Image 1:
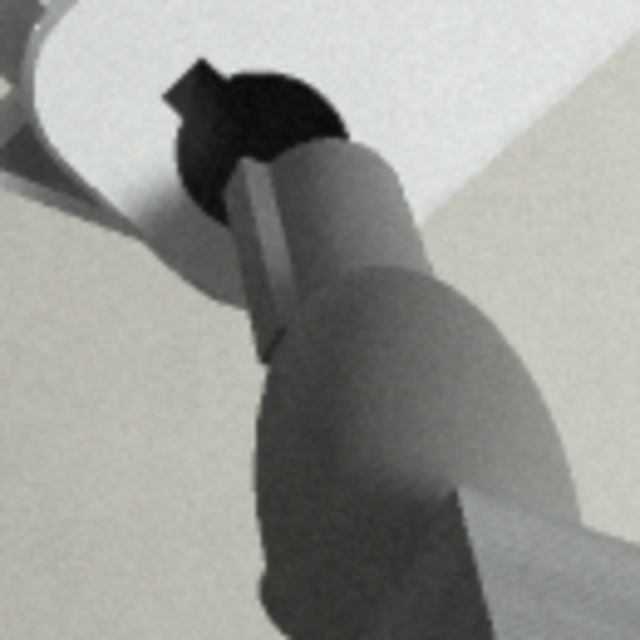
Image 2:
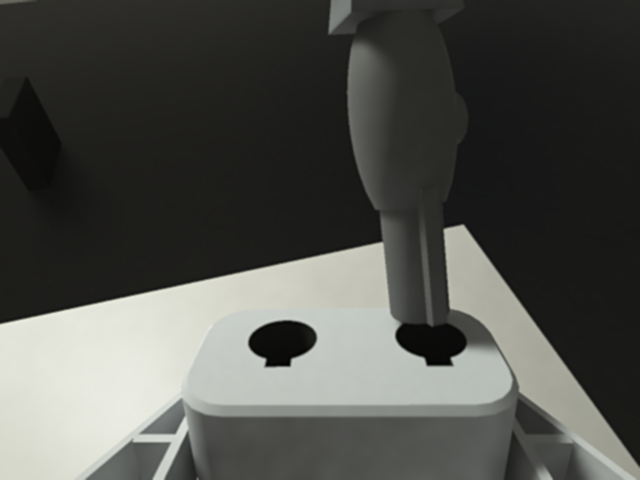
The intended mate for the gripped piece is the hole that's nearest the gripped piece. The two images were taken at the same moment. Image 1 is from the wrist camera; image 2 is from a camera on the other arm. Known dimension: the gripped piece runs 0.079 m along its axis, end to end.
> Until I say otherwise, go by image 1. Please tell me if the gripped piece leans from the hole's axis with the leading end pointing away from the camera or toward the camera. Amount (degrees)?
Toward, 1°
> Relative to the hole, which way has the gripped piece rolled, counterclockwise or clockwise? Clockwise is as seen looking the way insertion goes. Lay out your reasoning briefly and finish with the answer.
Across its leading end, its midline runs from (247, 177) to (402, 235)
Matched to the hole, that would run from (264, 154) to (385, 257)
So it's rolled about 19° counterclockwise
Final answer: Counterclockwise
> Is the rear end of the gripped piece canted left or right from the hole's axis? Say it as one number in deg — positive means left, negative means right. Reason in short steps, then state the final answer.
Leading end at (326, 206)
30 mm back along its center line: (398, 454)
If it were straight, that would be at (282, 423)
The difference has a component of 121.1 px right
At about 18.65 px/mm, that's 121.1 / 18.65 = 6.5 mm
Its rear end leans asin(6.5 / 30) = 13° that way, so its leading end points left
Final answer: -13
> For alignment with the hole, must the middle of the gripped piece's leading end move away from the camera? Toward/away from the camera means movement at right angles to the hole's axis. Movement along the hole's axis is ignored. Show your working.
Image 1: leading end at (326, 206), hole at (263, 154)
Image 2: leading end at (419, 313), hole at (430, 337)
Let g be the gap along the axis, d the offset away from image 1's camera, and s the offset to the right in image 1
s ≈ 4.8 mm
In image 1 it looks 2.2 mm out along the axis: 0.38 g + 0.92 d - 0.04 s = 2.2
In image 2 it looks 4.0 mm out along the axis: 0.83 g + 0.4 d + 0.39 s = 4.0
Solving: g = 1.6 mm, d = 1.9 mm
Final answer: No
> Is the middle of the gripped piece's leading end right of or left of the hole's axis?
Right
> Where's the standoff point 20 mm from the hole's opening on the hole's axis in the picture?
(227, 280)
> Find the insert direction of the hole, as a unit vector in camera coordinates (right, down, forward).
[0.05, -0.37, 0.93]
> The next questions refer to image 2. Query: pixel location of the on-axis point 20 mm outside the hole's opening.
(438, 226)
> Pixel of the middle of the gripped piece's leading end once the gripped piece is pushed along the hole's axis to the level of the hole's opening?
(419, 321)
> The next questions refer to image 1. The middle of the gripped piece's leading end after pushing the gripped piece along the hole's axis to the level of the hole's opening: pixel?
(327, 197)
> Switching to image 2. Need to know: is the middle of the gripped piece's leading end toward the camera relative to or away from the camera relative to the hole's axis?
Away
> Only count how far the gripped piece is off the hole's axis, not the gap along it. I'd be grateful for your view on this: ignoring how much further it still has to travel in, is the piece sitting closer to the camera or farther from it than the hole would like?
farther
